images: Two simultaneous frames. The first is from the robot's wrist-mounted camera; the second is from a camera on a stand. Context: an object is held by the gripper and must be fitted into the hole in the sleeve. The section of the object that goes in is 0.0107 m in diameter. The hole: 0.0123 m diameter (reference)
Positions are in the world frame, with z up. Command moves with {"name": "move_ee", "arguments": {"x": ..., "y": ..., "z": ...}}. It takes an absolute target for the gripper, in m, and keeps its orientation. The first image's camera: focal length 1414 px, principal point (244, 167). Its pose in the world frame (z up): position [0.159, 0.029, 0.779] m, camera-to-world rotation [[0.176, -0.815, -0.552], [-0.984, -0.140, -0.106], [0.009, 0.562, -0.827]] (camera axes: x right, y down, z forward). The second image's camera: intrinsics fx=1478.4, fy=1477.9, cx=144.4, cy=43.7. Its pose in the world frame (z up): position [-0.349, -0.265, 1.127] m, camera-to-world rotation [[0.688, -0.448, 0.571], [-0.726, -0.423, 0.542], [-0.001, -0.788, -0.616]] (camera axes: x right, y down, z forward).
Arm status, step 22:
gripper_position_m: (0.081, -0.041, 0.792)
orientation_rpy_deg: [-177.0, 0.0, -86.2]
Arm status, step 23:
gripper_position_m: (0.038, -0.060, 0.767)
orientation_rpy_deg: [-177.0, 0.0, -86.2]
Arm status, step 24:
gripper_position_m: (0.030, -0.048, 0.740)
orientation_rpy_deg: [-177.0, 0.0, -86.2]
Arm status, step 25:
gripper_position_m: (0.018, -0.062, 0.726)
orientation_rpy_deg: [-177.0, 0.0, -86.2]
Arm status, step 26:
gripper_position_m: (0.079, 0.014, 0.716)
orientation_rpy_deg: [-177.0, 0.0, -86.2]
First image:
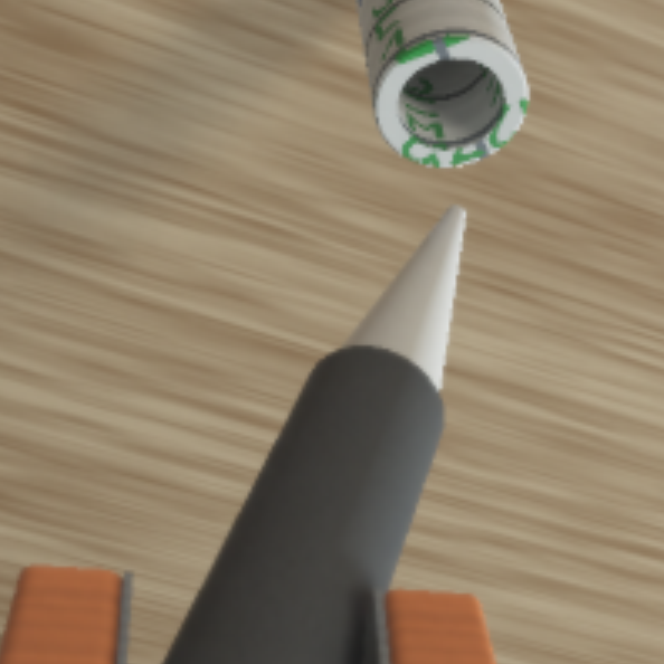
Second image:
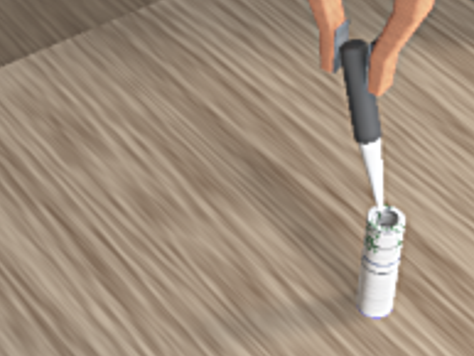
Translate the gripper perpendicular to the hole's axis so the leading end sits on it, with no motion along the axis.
{"name": "move_ee", "arguments": {"x": 0.086, "y": 0.015, "z": 0.716}}
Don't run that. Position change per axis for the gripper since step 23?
(0.041, 0.074, -0.051)
